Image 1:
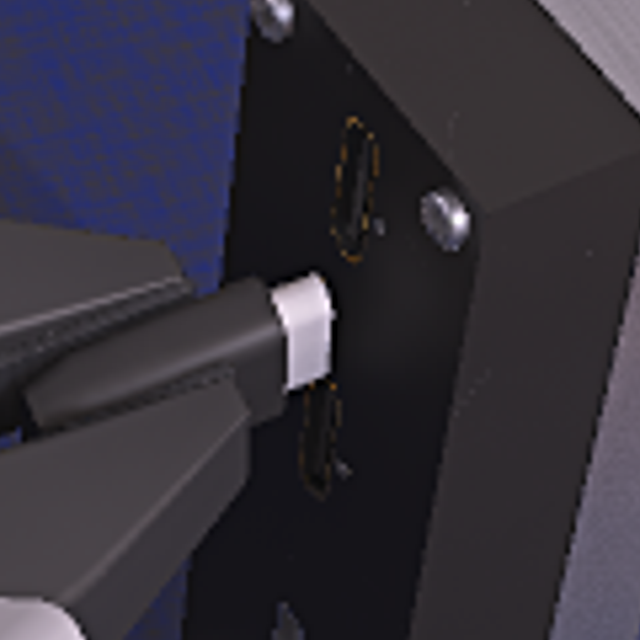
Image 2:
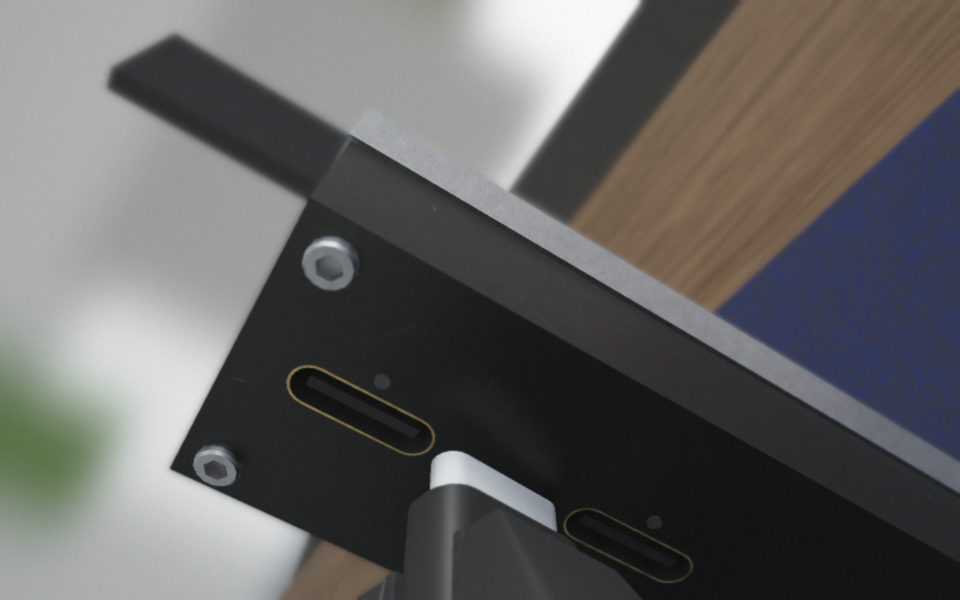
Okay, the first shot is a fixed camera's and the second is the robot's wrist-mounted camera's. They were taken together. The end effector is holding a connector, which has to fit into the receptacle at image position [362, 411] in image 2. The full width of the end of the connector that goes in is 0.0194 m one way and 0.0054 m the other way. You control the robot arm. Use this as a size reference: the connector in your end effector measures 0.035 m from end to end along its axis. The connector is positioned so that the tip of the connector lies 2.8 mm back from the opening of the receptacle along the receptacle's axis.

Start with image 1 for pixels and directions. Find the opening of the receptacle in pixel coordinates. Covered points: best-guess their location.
(354, 192)

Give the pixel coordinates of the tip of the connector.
(321, 324)

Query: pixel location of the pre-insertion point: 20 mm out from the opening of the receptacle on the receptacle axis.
(195, 257)

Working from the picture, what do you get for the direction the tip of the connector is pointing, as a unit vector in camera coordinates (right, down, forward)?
[0.93, -0.37, 0.00]

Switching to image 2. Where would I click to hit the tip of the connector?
(495, 486)

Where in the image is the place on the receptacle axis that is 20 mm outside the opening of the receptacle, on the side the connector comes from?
(322, 532)

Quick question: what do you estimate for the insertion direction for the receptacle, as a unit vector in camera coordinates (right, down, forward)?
[0.06, -0.48, 0.88]

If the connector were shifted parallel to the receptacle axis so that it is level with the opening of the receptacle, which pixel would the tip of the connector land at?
(495, 471)

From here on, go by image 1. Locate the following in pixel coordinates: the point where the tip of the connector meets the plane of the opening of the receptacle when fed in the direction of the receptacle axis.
(342, 315)

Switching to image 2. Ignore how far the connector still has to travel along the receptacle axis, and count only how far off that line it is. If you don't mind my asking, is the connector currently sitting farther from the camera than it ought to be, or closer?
farther

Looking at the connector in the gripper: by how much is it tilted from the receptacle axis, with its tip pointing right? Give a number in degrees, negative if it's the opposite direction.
-6

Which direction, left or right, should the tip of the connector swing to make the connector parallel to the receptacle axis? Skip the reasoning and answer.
right

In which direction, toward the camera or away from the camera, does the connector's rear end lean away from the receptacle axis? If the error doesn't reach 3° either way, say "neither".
away

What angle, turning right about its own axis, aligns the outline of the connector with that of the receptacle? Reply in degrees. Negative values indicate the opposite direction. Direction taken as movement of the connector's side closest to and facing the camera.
-12

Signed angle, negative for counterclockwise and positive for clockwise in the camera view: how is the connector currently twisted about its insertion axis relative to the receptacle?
12°

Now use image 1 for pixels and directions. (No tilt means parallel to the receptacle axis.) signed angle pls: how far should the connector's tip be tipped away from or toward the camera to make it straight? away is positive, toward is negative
+12°
